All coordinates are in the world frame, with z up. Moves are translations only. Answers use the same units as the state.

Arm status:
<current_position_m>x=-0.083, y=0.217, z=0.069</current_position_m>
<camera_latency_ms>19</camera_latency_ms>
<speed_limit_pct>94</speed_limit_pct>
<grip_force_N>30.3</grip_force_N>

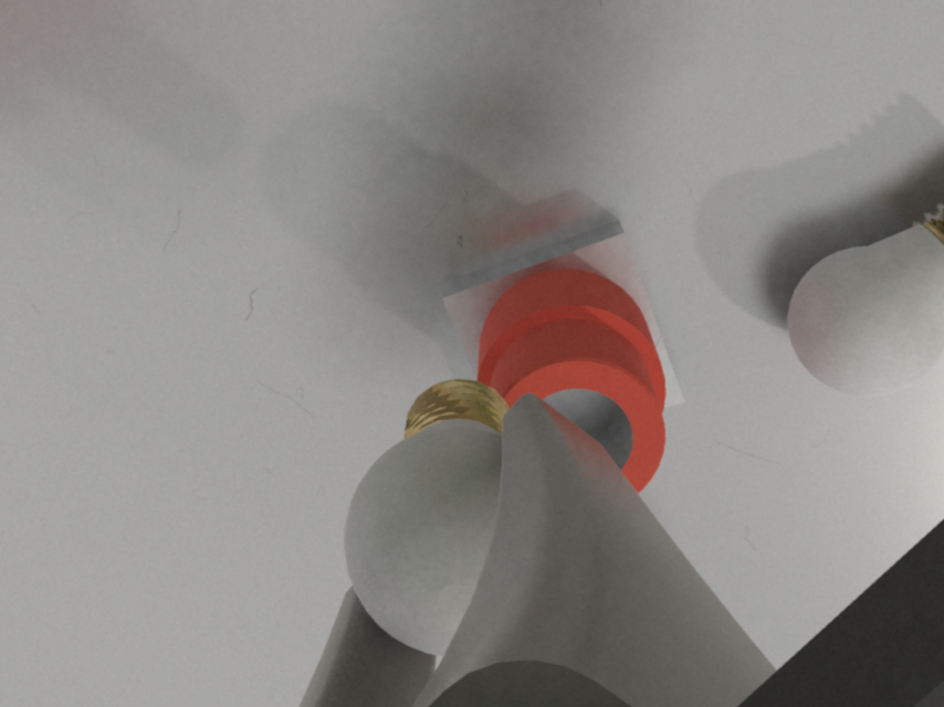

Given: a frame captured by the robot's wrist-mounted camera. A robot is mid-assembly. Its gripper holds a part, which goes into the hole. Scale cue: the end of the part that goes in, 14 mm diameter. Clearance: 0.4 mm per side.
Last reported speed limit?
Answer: 94%
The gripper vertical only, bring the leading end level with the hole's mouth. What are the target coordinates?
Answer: x=-0.083, y=0.217, z=0.064
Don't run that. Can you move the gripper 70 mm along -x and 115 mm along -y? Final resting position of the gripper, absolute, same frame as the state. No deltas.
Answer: x=-0.153, y=0.102, z=0.069
